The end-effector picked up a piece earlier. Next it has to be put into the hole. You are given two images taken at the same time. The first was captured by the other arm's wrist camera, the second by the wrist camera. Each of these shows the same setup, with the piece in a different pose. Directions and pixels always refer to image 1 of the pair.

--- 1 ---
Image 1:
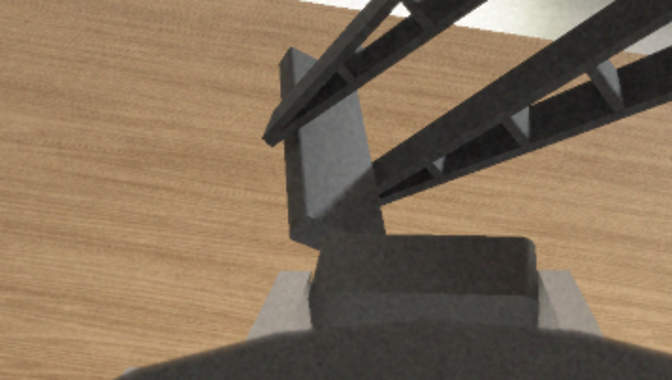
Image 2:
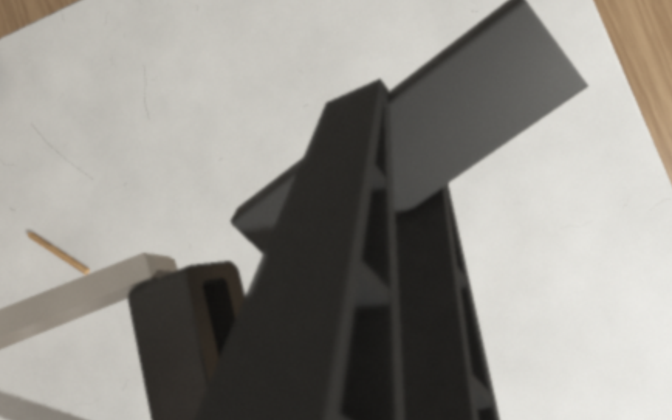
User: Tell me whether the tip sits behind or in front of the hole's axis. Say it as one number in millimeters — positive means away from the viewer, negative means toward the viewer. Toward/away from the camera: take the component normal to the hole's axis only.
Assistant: 7.8
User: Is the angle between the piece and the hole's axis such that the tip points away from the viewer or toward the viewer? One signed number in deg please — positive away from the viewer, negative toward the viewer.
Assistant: -2.4
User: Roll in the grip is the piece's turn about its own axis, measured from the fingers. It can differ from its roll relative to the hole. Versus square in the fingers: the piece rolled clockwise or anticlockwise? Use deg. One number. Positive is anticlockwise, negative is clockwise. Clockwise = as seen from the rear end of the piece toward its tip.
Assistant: -17.6
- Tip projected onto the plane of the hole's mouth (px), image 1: (331, 283)
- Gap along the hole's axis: 11.8 mm

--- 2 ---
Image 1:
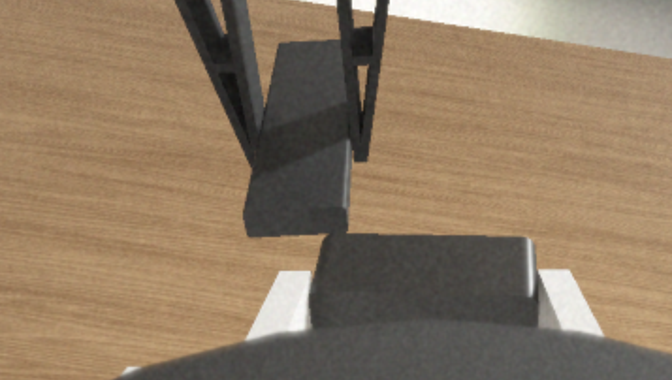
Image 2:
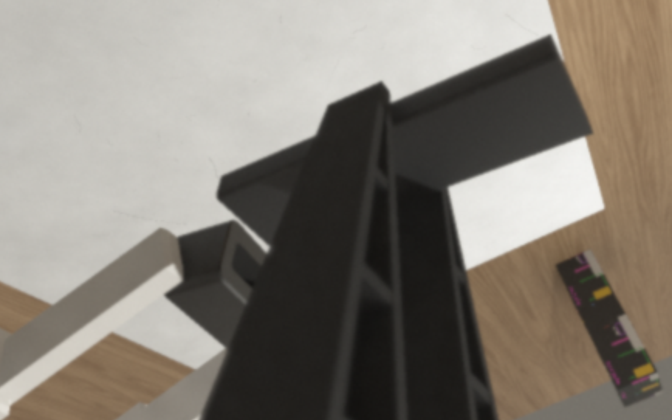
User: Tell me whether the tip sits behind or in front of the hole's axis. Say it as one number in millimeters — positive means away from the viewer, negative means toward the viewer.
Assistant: 4.7
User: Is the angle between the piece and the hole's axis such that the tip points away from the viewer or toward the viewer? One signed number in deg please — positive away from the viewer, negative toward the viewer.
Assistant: -1.3
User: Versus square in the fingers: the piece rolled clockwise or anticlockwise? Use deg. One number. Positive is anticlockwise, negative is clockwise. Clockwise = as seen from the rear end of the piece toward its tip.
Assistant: 0.0
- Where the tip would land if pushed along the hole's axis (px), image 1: (284, 260)
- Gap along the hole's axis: 11.7 mm

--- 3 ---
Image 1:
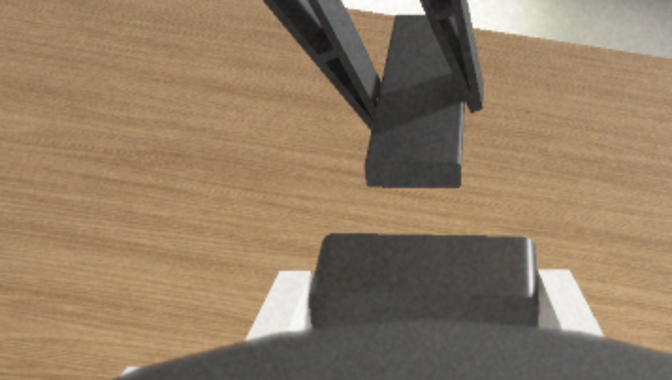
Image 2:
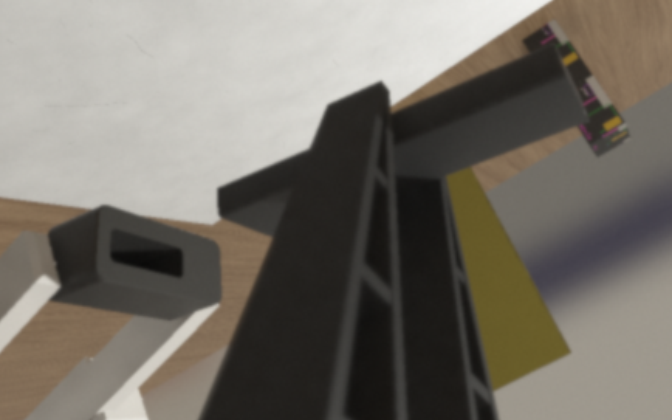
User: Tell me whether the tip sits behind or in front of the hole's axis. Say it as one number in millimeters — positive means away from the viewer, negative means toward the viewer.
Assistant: -0.1
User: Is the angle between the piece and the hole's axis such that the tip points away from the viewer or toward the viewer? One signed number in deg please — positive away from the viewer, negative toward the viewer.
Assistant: -0.1
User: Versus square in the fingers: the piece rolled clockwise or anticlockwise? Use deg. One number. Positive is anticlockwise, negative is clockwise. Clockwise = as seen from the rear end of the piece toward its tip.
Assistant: 20.9
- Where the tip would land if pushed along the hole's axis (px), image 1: (401, 265)
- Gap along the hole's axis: 29.6 mm

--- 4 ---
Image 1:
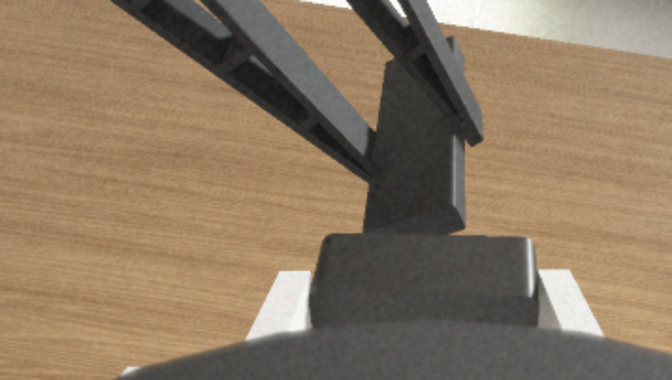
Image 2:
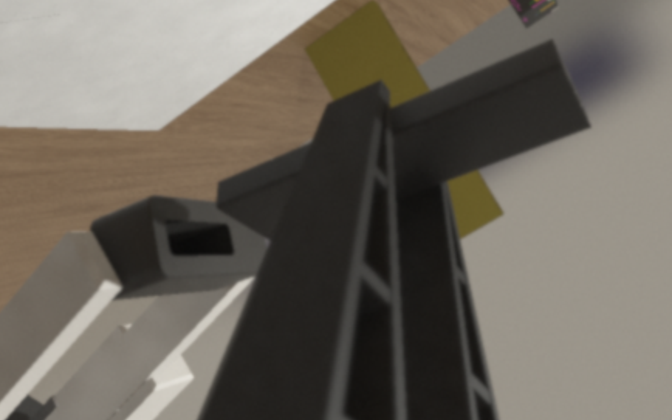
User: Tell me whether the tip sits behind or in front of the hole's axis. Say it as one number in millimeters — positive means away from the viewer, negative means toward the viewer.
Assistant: 1.5
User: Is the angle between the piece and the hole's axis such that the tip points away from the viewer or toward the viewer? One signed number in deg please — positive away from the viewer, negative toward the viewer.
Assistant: -0.3
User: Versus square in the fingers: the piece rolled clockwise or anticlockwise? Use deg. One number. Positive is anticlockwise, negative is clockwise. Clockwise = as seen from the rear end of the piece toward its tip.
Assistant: 12.0
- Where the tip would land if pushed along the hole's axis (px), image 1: (408, 272)
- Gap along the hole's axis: 12.3 mm

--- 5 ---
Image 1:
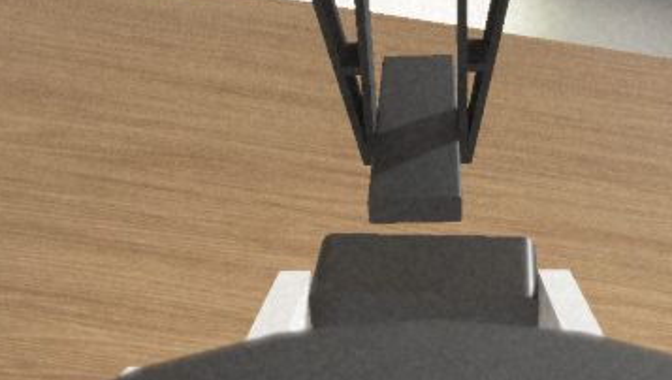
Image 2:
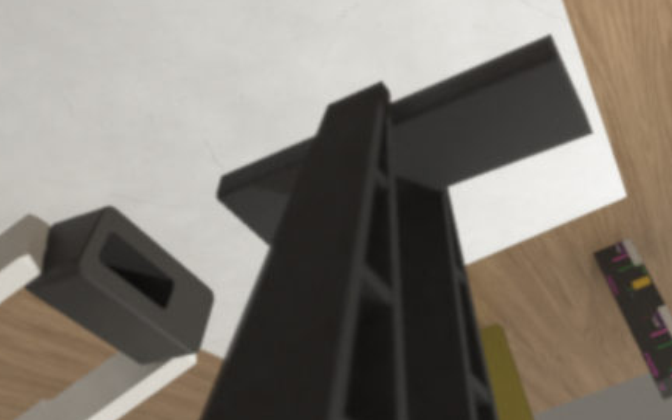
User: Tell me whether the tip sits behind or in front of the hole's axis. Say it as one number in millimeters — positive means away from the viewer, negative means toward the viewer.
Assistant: 8.1
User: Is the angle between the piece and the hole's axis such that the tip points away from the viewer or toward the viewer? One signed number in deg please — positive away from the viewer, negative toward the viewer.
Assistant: -3.5
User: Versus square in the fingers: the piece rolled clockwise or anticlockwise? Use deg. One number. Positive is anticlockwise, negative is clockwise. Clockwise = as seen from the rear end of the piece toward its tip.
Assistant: 0.0
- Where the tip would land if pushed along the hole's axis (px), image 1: (404, 296)
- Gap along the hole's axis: 27.5 mm
